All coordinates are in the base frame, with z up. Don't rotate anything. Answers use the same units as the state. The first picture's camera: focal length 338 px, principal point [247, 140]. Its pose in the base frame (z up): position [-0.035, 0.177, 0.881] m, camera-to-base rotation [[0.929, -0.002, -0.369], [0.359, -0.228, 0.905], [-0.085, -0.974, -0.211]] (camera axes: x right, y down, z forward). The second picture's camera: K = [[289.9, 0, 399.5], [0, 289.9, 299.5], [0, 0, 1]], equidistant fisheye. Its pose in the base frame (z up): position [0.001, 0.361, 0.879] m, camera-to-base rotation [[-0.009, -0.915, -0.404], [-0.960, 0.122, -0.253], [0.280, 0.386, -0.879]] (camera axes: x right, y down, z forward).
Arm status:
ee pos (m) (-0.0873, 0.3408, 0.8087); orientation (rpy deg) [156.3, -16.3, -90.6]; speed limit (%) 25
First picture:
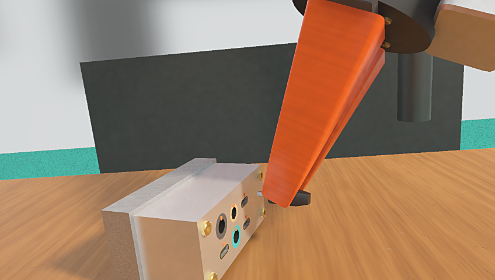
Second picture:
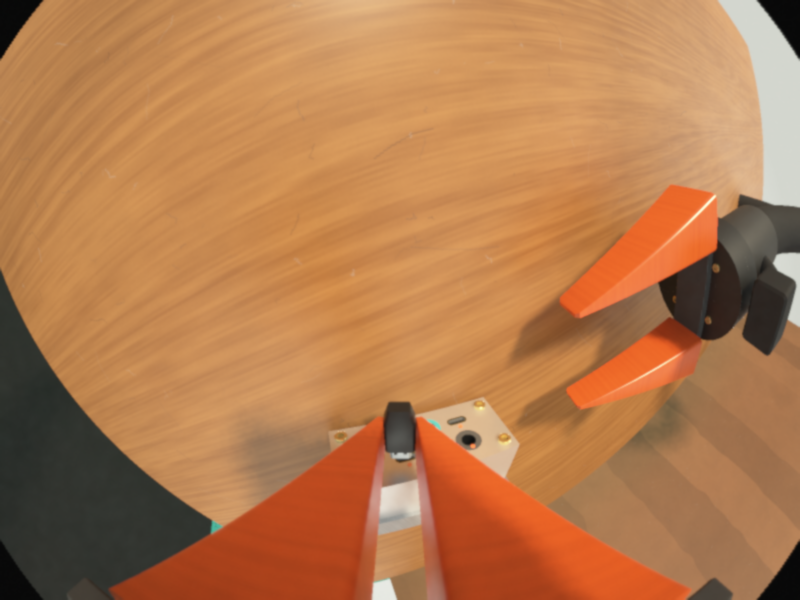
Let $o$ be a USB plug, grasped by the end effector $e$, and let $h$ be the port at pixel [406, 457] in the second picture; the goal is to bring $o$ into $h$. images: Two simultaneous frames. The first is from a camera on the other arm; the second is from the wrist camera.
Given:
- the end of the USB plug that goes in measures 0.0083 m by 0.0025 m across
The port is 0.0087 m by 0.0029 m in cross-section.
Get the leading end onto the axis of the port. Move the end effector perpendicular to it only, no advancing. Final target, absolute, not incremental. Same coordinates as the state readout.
(-0.0873, 0.3371, 0.8048)
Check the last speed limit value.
25%
